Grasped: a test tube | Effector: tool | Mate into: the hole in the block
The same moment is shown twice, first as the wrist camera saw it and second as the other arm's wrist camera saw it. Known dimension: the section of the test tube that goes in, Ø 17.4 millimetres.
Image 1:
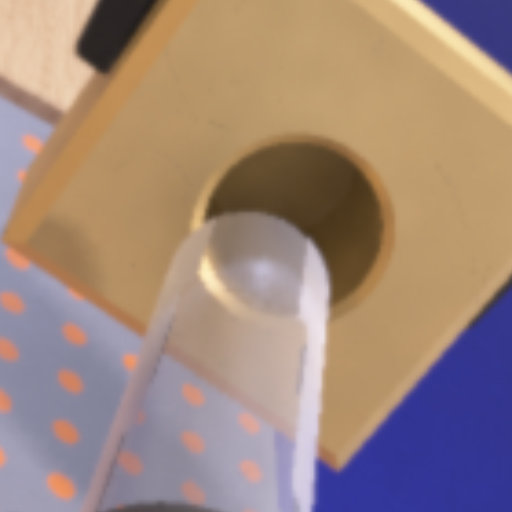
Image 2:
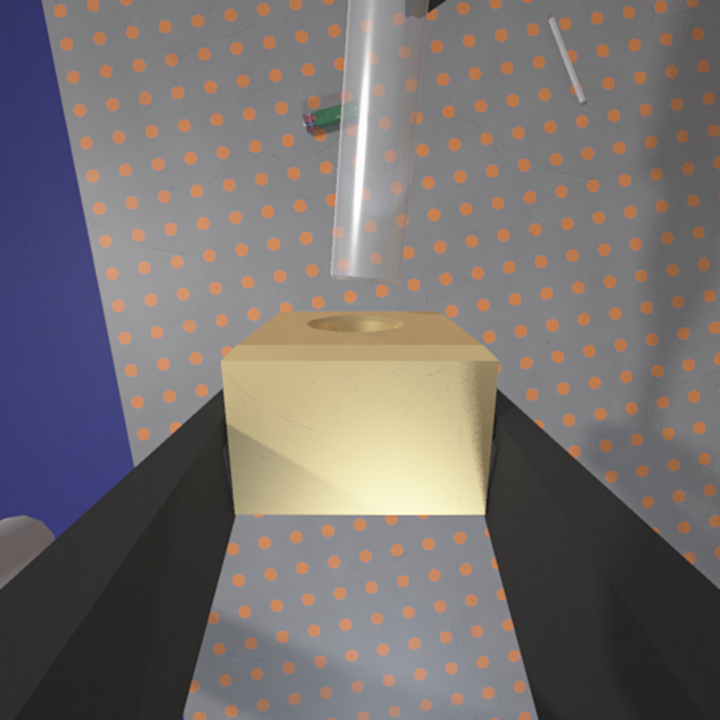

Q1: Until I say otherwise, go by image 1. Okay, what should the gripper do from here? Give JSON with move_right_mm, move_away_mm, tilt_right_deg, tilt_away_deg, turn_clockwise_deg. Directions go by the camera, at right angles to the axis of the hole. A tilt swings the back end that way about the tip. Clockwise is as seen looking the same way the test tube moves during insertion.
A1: {"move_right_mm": 5.6, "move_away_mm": -2.0, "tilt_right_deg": 6, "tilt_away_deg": 1, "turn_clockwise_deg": 0}
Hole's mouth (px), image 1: (293, 234)
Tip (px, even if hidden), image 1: (248, 287)
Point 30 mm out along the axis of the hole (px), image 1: (311, 333)
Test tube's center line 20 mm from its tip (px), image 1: (232, 359)
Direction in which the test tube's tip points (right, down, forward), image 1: [0.11, -0.46, 0.88]
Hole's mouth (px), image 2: (355, 322)
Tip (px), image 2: (365, 281)
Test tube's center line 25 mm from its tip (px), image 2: (374, 173)
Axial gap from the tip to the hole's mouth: 9.3 mm
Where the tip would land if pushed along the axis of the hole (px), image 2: (365, 319)
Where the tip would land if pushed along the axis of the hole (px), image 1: (246, 259)
